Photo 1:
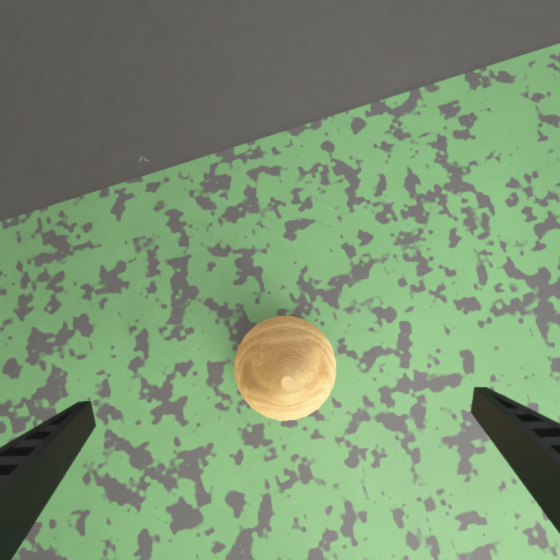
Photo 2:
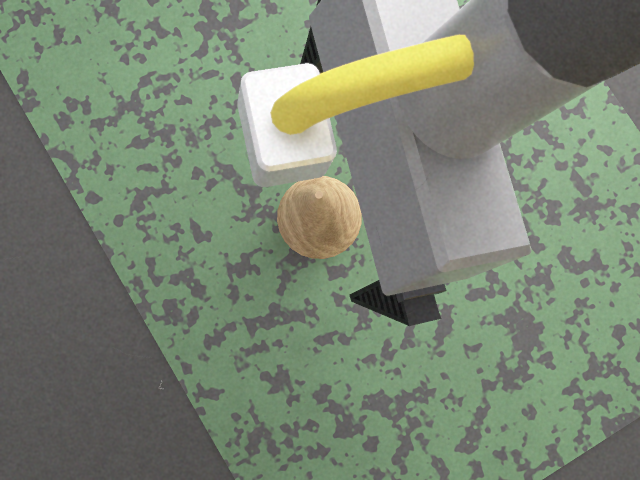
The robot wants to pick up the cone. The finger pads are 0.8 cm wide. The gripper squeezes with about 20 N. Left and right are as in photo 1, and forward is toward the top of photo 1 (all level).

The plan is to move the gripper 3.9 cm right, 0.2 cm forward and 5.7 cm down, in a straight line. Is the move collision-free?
No.
